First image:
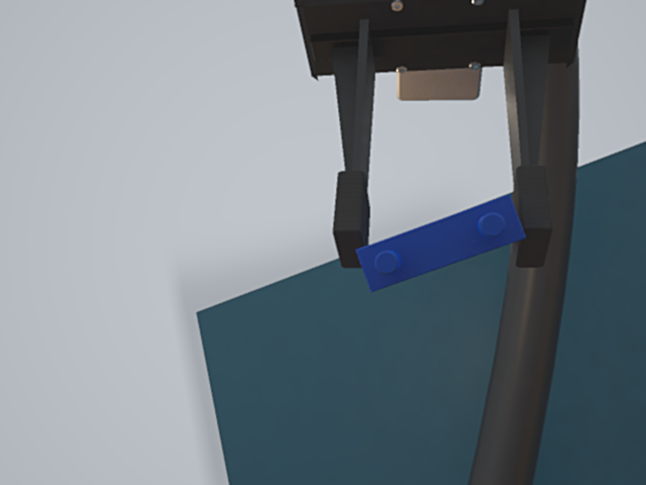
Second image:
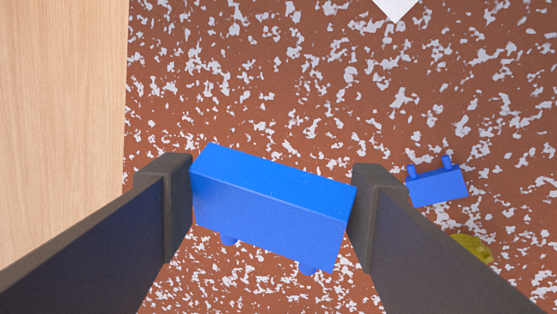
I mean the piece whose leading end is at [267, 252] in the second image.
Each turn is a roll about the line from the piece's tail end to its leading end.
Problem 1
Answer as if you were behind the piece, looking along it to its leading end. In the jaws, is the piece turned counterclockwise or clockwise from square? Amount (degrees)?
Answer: clockwise, 19°
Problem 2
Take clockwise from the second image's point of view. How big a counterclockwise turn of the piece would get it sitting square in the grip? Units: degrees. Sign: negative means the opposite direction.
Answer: 19
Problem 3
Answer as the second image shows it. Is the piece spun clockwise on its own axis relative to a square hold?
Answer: yes
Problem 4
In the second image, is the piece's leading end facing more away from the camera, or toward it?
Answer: away
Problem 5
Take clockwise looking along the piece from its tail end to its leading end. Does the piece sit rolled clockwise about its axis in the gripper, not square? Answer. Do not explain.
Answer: yes
